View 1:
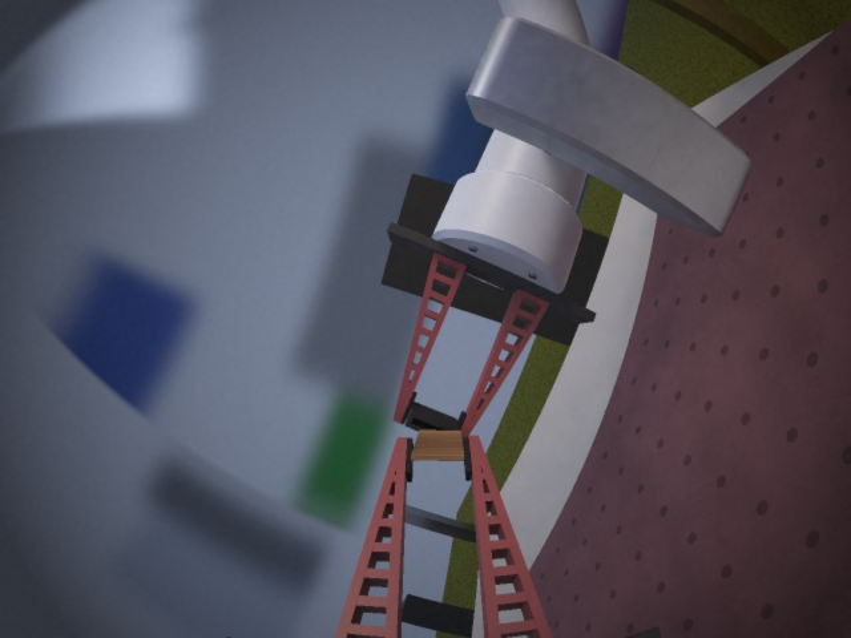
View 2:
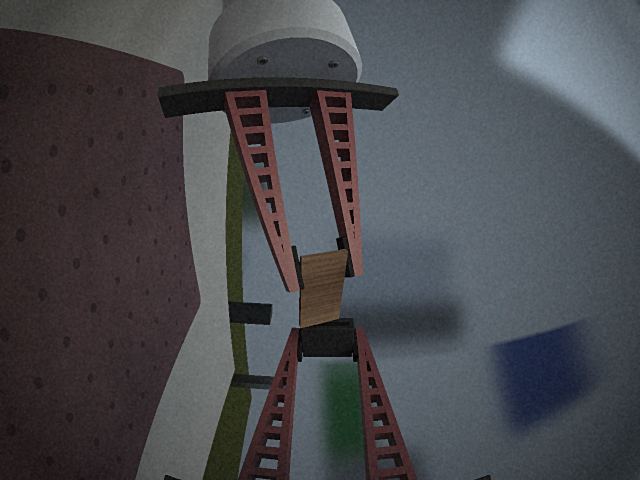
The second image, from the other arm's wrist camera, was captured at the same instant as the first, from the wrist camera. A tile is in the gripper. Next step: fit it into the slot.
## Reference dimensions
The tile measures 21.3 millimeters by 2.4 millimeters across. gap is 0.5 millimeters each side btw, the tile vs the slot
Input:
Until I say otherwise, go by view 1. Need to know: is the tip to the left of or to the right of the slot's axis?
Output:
right
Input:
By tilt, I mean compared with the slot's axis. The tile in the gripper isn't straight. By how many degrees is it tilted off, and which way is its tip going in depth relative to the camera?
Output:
5°, tip away from the camera
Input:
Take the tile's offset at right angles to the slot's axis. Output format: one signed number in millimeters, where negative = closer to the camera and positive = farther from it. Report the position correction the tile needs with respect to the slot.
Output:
-1.9
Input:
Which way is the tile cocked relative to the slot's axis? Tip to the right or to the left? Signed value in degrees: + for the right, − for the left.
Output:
2
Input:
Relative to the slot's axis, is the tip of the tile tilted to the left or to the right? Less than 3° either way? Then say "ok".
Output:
ok
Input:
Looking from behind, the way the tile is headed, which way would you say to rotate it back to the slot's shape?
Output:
Clockwise.
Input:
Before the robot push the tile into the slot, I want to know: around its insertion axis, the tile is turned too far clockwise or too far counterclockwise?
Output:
Too far counterclockwise
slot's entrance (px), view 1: [432, 428]
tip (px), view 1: [440, 432]
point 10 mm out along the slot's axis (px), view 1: [432, 435]
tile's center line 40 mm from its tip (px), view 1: [437, 456]
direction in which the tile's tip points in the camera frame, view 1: [0.03, 0.07, 1.00]
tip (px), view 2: [319, 322]
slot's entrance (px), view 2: [327, 323]
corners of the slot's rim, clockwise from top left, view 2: [306, 320], [348, 320], [349, 325], [306, 325]
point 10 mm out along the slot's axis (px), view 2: [327, 308]
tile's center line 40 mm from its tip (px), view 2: [324, 257]
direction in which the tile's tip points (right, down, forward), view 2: [-0.07, 0.87, 0.48]
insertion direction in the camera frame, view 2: [0.00, 0.90, 0.43]
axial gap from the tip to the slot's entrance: 0.7 mm
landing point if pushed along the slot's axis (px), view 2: [319, 323]
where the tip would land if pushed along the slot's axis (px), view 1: [439, 432]
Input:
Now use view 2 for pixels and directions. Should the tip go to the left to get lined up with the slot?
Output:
no
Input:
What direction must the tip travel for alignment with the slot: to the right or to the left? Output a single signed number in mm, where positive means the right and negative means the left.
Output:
4.3
